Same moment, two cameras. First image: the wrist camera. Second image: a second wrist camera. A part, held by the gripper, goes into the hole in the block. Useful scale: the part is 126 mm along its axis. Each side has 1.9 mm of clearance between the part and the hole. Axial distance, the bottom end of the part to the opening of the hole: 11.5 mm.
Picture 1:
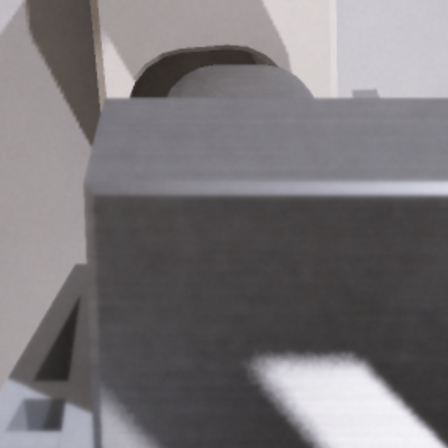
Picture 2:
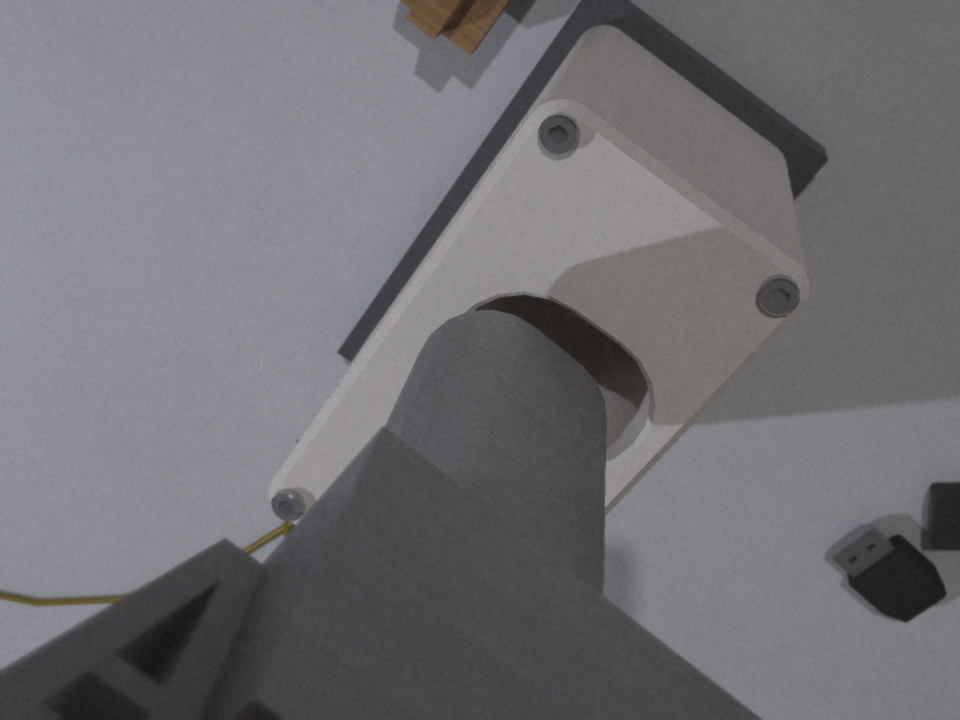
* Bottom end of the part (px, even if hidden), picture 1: (238, 121)
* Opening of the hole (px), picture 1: (208, 115)
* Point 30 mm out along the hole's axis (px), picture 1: (216, 132)
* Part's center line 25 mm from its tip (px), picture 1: (246, 151)
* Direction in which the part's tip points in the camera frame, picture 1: [0.00, -0.44, 0.90]
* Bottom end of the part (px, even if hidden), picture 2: (510, 395)
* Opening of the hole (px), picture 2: (546, 386)
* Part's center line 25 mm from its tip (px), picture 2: (496, 459)
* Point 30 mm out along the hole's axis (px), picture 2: (520, 473)
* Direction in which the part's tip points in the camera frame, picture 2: [0.11, -0.36, 0.93]
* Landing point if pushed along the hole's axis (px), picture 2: (521, 366)
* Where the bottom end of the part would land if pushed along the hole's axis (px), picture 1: (234, 115)
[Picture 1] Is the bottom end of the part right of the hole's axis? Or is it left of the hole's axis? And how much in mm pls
6.1 mm right
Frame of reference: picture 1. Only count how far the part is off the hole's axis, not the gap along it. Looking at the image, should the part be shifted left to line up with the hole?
Yes
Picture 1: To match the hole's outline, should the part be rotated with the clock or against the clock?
against
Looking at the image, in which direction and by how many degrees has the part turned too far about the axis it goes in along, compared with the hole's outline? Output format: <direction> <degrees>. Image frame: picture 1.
clockwise 4
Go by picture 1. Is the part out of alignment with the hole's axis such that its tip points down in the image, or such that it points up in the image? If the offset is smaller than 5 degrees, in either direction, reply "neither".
Up
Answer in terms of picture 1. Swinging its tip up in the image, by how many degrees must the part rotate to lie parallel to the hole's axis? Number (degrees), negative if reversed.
-7
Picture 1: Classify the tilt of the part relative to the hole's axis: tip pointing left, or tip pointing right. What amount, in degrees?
0 degrees
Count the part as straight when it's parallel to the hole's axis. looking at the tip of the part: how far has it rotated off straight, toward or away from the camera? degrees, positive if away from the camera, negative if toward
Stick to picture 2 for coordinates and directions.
+6°
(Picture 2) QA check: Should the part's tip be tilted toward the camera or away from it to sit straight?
The tip should be tilted 6° toward the camera.
